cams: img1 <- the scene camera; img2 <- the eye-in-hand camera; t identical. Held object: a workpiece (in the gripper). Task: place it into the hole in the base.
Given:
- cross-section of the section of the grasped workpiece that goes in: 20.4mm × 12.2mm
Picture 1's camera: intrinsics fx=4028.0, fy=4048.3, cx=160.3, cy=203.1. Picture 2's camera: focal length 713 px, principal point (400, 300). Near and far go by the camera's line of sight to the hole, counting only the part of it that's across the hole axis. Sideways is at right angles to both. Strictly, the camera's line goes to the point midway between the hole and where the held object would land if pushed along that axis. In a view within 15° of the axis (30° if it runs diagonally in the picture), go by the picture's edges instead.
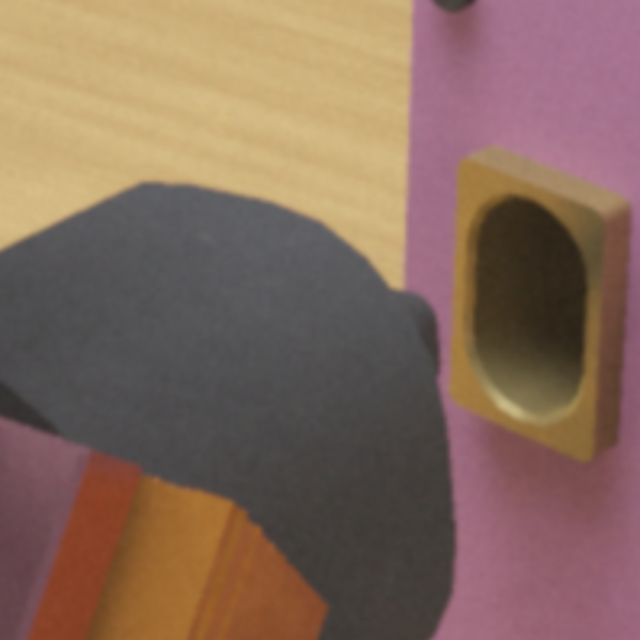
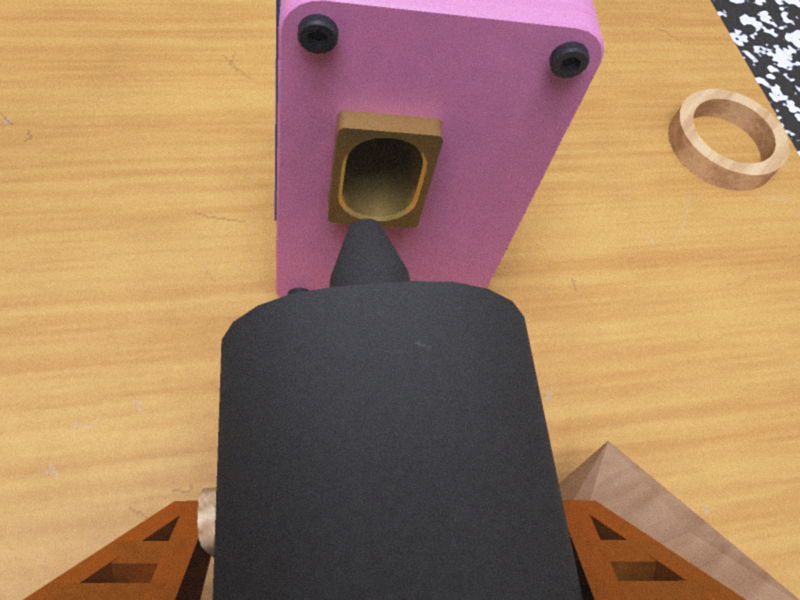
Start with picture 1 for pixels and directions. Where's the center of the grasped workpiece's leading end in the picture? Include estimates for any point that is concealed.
(416, 338)

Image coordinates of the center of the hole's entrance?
(524, 310)

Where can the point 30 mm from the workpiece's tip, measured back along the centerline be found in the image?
(196, 462)

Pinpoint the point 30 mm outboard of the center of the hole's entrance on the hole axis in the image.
(299, 425)

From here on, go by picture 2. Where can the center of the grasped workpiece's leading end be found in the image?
(365, 234)

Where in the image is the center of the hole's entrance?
(381, 182)

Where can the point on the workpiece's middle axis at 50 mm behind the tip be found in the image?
(391, 549)

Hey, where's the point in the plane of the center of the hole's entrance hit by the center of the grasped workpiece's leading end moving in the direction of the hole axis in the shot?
(364, 180)

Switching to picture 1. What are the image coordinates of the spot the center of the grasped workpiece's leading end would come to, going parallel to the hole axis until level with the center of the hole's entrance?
(499, 296)

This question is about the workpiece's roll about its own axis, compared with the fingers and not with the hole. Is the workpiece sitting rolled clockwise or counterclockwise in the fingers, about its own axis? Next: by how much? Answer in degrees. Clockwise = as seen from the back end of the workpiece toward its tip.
0 degrees

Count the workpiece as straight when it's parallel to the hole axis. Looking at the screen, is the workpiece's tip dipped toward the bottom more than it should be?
No

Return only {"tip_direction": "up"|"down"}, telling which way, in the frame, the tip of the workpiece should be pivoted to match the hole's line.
{"tip_direction": "down"}

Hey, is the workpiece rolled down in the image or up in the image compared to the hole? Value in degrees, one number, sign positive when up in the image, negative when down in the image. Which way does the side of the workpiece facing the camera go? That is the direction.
8

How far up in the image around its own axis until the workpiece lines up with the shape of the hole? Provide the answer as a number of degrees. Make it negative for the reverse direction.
-8

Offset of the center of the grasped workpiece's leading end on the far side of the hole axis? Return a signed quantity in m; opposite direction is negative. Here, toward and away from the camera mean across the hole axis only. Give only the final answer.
0.002

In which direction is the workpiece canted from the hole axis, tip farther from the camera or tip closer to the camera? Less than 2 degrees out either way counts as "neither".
farther

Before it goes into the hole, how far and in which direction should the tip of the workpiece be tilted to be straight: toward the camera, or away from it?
3° toward the camera

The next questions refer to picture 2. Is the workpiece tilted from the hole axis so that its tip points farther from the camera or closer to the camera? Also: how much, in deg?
0 degrees

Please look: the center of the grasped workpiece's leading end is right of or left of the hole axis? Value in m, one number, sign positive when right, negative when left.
-0.003

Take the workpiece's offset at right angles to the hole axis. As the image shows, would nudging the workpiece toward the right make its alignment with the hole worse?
No
